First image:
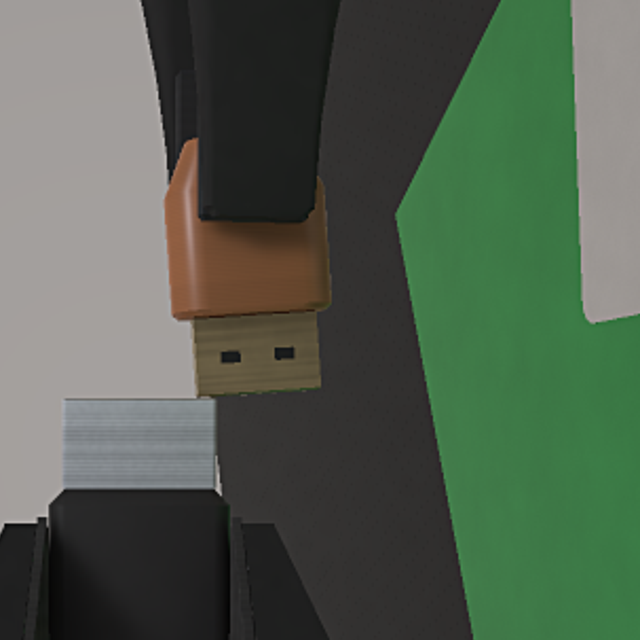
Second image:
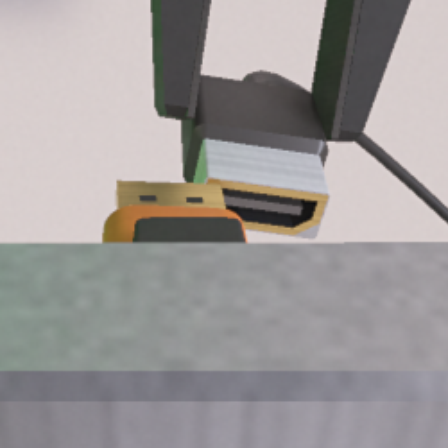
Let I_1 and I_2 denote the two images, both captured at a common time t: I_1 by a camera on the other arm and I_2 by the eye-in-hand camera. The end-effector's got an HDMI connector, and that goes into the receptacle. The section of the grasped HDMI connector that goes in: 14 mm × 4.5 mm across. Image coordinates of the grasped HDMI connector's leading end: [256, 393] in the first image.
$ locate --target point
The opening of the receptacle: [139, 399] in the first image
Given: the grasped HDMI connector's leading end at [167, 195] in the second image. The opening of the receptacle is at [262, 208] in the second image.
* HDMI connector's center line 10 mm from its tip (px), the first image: [250, 306]
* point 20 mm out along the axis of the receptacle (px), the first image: [139, 223]
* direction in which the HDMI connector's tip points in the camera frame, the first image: [0.07, 1.00, 0.03]
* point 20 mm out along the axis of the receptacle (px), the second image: [277, 301]
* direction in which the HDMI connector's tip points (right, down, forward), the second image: [-0.06, -0.64, 0.77]
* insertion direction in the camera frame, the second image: [0.01, -0.63, 0.78]
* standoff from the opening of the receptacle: 0.6 mm
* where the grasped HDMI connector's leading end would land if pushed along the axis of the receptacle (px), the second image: [166, 192]
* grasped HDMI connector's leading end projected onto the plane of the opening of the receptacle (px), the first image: [256, 399]
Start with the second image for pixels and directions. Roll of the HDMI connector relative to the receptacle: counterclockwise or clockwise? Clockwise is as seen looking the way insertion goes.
counterclockwise
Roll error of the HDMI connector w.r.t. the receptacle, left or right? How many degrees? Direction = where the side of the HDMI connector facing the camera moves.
left, 4°
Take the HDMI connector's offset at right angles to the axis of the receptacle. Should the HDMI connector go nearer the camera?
No
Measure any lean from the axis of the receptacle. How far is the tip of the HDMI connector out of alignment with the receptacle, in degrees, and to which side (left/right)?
4 degrees, left
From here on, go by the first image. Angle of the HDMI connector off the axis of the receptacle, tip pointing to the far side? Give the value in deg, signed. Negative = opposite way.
0
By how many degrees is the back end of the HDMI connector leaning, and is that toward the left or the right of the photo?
4°, toward the left.
